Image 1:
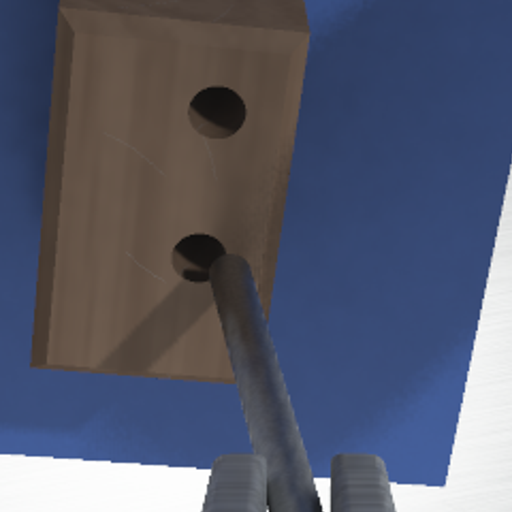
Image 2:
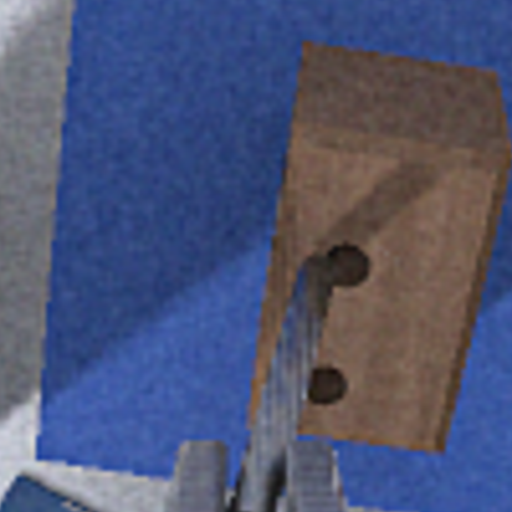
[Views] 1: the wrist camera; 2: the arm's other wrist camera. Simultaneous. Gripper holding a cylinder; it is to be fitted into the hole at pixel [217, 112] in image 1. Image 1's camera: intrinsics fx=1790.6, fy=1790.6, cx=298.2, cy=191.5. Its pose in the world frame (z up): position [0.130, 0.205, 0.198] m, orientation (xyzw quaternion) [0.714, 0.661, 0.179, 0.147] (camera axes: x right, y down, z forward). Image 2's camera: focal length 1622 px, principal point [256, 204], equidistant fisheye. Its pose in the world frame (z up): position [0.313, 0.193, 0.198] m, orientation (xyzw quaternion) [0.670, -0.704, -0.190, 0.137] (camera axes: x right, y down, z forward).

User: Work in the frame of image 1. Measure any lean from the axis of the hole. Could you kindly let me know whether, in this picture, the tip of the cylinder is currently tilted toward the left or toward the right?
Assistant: The tip is tilted toward the left.
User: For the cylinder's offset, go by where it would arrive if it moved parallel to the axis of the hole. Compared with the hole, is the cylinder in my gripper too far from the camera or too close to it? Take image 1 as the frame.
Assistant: It's too far from the camera.
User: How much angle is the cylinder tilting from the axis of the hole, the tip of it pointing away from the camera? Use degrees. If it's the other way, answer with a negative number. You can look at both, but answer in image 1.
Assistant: 0
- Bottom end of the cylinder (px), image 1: [229, 272]
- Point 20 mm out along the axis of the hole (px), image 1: [221, 201]
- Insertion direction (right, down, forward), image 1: [-0.06, -0.45, 0.89]
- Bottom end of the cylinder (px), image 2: [318, 270]
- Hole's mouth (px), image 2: [323, 385]
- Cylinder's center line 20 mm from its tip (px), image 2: [293, 363]
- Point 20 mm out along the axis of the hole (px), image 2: [319, 483]
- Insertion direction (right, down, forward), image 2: [0.06, -0.45, 0.89]
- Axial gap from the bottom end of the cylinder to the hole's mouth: 2.3 mm
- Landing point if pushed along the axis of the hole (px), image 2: [319, 261]
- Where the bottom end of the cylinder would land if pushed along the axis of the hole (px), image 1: [229, 262]
